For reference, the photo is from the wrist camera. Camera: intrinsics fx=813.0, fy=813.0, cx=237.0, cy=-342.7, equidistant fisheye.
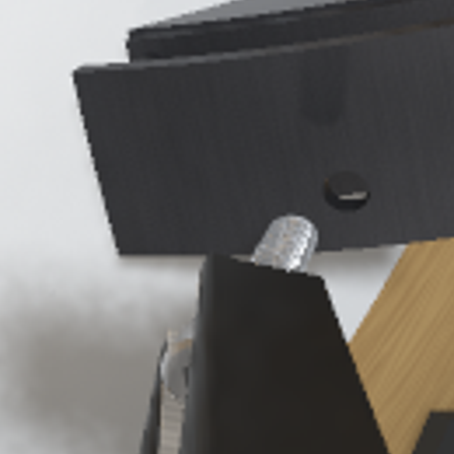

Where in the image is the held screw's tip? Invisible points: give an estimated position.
(293, 235)

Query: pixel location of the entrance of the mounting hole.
(346, 191)

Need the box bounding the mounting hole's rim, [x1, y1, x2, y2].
[322, 171, 370, 211]

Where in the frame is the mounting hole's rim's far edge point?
(338, 209)

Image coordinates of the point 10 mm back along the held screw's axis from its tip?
(278, 263)

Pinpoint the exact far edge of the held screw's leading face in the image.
(284, 253)

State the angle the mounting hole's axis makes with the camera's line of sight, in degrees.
28

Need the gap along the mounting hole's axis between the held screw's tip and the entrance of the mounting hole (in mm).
19.9

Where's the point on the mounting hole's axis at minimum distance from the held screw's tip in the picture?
(324, 245)

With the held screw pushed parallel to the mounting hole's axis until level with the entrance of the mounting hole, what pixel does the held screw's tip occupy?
(318, 183)
